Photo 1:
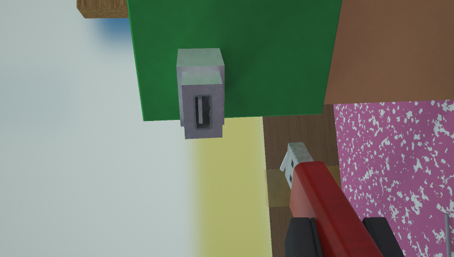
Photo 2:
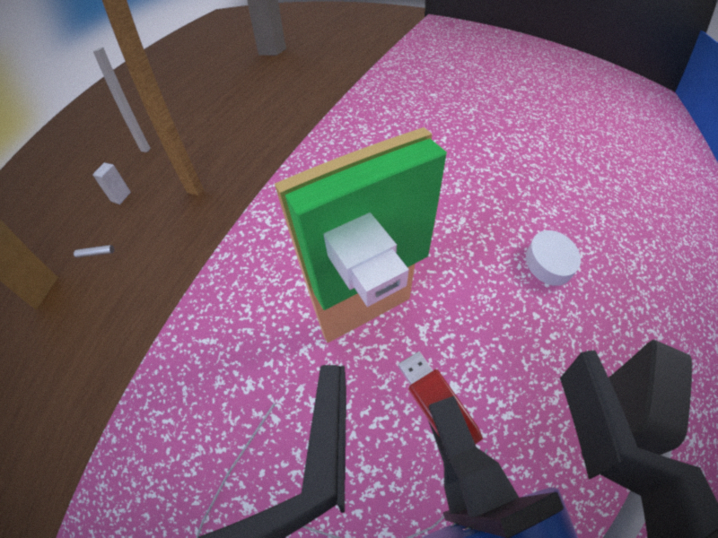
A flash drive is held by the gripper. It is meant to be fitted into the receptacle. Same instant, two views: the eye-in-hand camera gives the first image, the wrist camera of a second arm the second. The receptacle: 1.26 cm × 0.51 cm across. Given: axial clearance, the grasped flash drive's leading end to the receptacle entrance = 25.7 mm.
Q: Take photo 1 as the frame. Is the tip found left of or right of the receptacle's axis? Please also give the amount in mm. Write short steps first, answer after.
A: Tip at (293, 159), receptacle at (203, 112)
Gap along the axis ≈ 25.7 mm
Pushed straight in, it lands at (273, 118)
Its miss has a component of 66.2 px right
Scale that way ≈ 2.78 px/mm
Offset = 66.2 / 2.78 = 23.8 mm
So: Right, 23.8 mm

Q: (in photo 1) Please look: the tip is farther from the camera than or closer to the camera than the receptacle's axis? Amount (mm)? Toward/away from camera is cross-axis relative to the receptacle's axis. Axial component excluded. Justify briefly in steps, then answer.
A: Photo 1: tip at (293, 159), receptacle at (203, 112)
Photo 2: tip at (408, 358), receptacle at (387, 288)
Let g be the gap along the axis, d the offset away from photo 1's camera, and s the offset to the right in photo 1
s ≈ 23.8 mm
In photo 1 it looks 15.9 mm out along the axis: 0.46 g + 0.87 d - 0.21 s = 15.9
In photo 2 it looks 33.1 mm out along the axis: 0.91 g - 0.02 d + 0.42 s = 33.1
Solving: g = 25.6 mm, d = 10.5 mm
So: Farther, 10.5 mm

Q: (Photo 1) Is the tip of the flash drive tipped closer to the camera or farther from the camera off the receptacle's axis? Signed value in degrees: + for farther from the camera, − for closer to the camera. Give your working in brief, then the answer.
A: If it were straight, the flash drive would be seen about 40° from end-on
It's seen about 40° from end-on
Its back end leans 40 - 40 = 0°
So: 0

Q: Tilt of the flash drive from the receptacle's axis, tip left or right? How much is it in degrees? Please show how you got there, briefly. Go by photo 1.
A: Tip at (293, 159)
30 mm back along its center line: (333, 239)
If it were straight, that would be at (333, 239)
The difference has a component of 0.0 px right
At about 4.68 px/mm, that's 0.0 / 4.68 = 0.0 mm
Its back end leans asin(0.0 / 30) = 0° that way
So: 0 degrees

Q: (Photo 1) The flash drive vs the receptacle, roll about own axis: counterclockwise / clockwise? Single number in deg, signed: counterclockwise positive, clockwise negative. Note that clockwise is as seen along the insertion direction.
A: +1
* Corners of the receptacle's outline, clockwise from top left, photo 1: (194, 96), (209, 96), (210, 127), (196, 128)
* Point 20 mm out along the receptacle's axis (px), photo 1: (205, 143)
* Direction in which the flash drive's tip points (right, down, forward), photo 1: [-0.10, -0.50, 0.86]
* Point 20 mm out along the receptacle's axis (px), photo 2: (412, 323)
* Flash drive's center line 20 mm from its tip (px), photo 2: (431, 392)
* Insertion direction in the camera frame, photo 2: [-0.49, -0.71, 0.50]
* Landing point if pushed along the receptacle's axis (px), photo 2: (380, 317)
